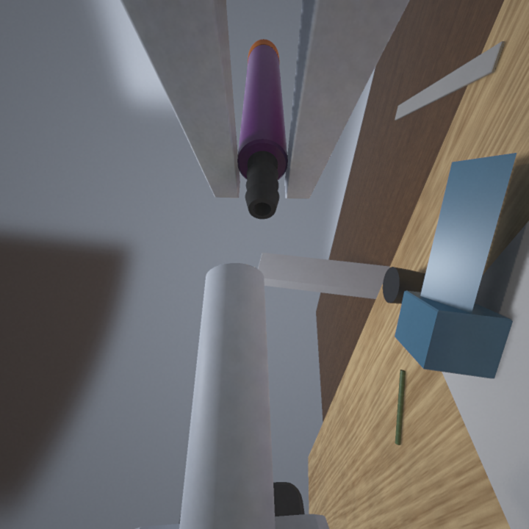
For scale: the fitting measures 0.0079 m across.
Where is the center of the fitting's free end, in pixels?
(262, 209)
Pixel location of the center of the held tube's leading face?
(235, 277)
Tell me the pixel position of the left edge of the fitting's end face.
(248, 208)
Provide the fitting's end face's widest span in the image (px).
28
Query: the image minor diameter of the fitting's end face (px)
21
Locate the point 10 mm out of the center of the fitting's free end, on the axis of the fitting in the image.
(261, 245)
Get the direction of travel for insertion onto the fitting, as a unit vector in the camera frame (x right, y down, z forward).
[0.00, -0.83, 0.56]
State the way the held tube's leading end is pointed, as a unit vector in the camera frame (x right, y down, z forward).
[-0.04, -0.84, 0.54]
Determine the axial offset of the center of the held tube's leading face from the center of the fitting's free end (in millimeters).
16.7
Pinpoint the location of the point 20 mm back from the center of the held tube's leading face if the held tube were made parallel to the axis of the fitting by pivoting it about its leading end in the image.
(225, 401)
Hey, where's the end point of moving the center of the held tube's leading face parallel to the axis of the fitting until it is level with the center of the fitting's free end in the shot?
(240, 213)
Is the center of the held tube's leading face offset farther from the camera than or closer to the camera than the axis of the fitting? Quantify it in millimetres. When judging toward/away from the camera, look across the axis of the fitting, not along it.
1.6 mm farther
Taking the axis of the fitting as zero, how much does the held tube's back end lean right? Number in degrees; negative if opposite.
2
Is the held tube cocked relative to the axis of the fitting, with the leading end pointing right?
no
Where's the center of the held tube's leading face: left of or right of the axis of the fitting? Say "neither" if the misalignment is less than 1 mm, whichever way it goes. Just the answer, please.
left
